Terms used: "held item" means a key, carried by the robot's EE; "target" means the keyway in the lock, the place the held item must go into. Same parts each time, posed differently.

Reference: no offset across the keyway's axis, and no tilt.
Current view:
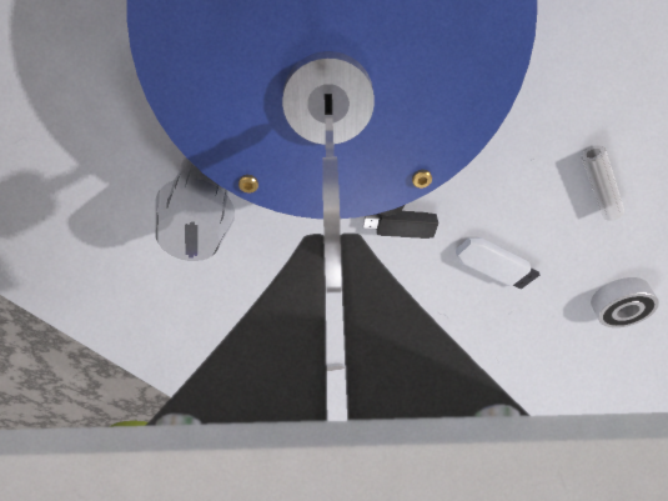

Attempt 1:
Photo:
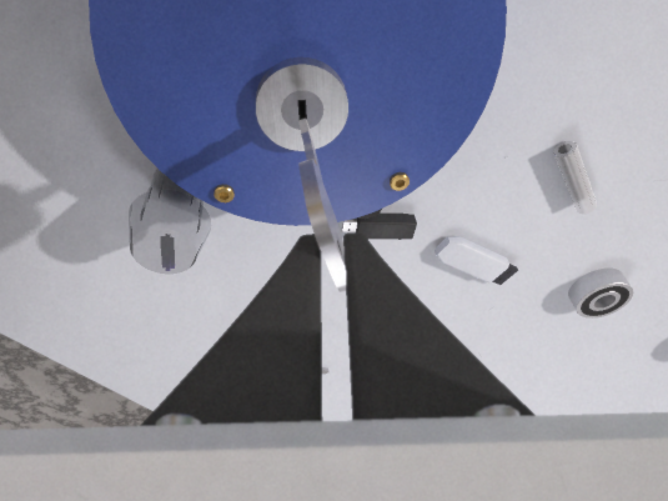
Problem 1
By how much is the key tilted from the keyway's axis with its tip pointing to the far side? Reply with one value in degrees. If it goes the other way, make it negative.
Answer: 0

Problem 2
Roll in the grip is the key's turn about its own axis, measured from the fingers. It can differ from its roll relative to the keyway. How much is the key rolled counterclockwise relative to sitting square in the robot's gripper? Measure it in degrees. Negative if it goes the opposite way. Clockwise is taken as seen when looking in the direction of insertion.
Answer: 15

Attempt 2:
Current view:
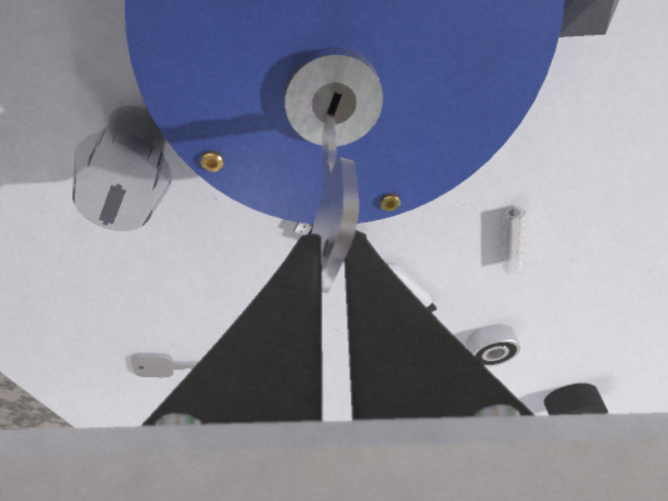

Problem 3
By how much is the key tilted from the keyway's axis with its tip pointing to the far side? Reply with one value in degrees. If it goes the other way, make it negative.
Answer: 2

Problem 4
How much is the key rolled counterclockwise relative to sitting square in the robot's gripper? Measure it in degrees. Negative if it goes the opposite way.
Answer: -18

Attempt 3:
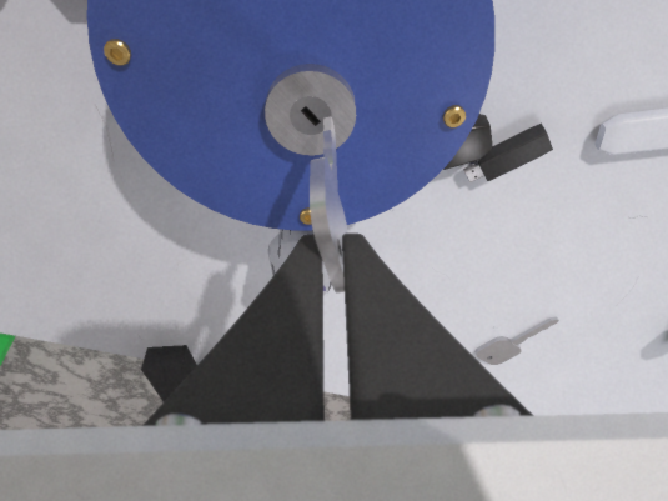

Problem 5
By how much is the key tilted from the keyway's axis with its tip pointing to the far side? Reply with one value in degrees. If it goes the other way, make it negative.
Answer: 0

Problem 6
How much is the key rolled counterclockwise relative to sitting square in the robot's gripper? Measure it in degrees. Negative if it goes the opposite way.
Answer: 13

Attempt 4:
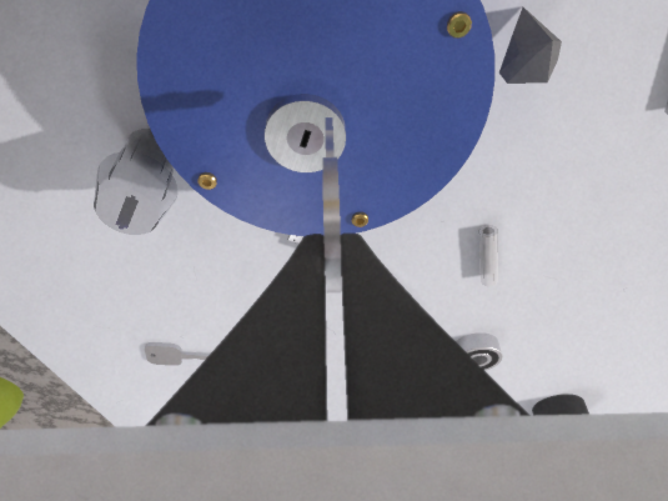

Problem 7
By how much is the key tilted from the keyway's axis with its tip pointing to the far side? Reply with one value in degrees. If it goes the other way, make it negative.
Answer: 1

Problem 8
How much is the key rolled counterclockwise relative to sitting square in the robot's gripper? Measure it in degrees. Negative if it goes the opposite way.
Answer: 0

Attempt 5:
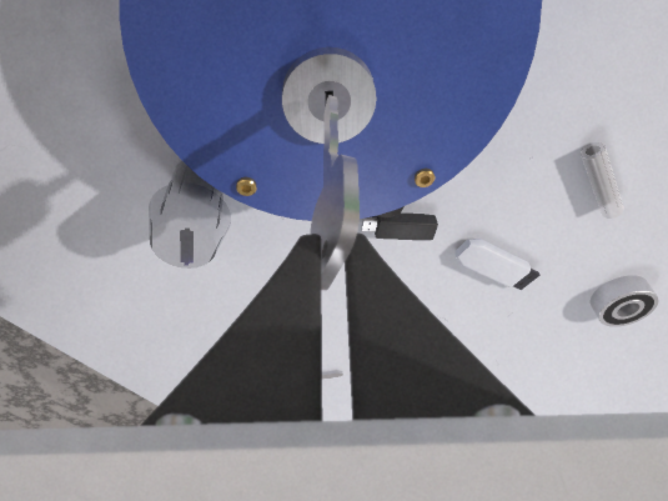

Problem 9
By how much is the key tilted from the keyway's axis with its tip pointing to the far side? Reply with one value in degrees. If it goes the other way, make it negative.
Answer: -8

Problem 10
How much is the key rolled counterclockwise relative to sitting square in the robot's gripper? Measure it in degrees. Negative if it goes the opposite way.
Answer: -19

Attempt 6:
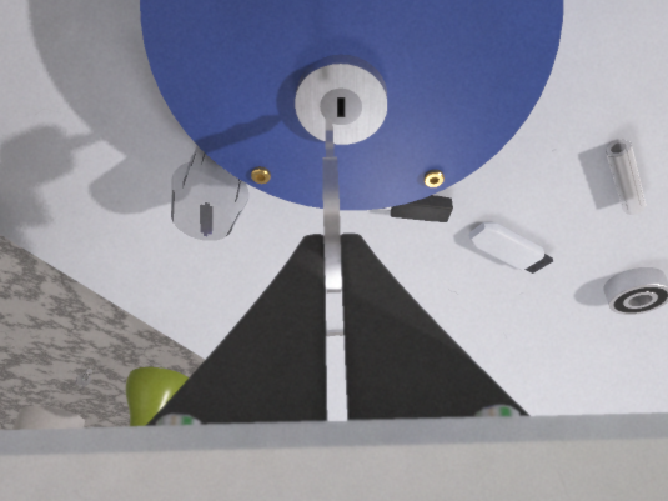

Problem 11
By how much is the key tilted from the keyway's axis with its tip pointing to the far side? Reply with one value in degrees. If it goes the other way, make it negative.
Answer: 7

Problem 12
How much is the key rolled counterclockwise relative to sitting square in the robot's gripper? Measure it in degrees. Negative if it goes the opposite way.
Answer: 0

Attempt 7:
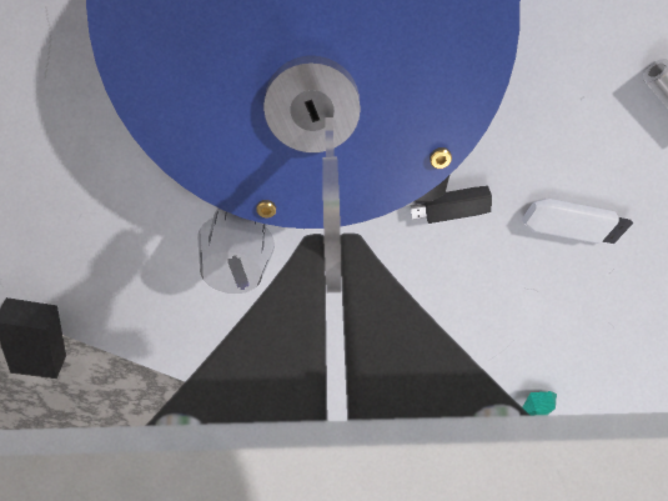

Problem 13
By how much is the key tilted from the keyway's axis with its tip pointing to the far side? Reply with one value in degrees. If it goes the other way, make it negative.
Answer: 0

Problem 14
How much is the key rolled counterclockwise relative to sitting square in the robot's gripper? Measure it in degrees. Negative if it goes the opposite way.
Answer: 0
